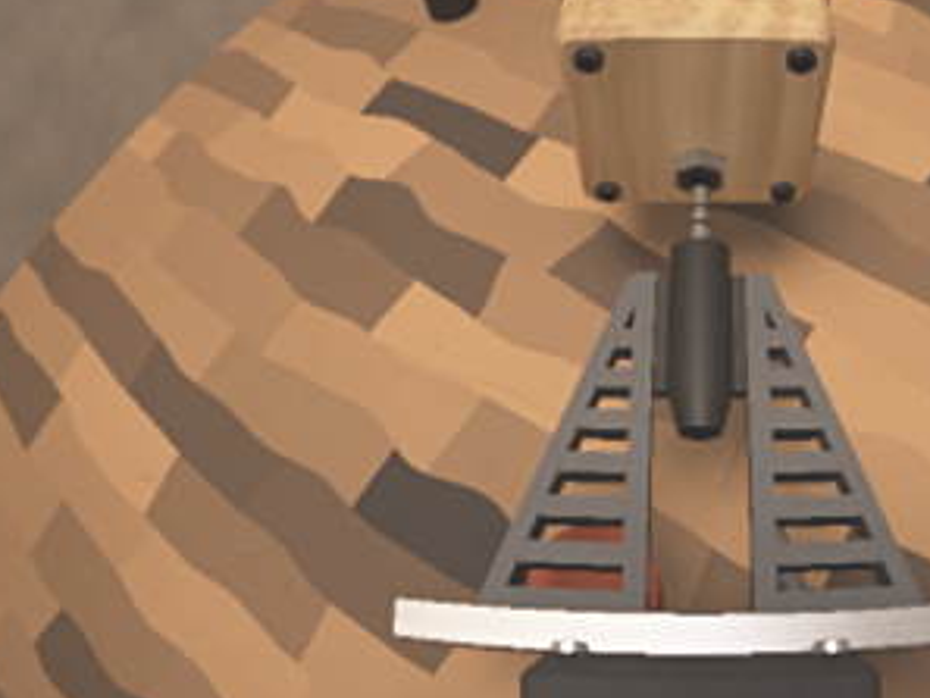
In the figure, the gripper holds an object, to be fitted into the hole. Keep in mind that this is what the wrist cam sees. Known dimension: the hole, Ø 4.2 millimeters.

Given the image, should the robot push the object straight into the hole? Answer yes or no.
Yes. It's lined up and straight, so guide it straight in.
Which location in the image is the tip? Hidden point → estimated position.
(700, 190)
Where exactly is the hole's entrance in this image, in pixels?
(699, 180)
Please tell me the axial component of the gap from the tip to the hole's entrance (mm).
2.6 mm
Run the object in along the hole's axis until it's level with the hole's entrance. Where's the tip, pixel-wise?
(700, 179)
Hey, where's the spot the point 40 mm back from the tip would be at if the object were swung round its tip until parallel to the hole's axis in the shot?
(699, 395)
